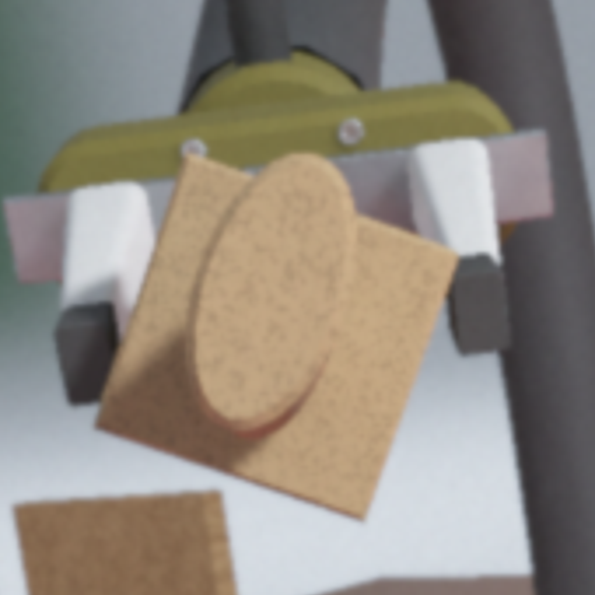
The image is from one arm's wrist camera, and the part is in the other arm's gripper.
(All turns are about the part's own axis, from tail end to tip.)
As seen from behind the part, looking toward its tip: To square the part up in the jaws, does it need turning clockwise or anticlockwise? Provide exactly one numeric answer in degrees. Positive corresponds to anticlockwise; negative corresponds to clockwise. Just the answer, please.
-27
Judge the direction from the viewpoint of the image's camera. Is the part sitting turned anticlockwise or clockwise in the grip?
clockwise
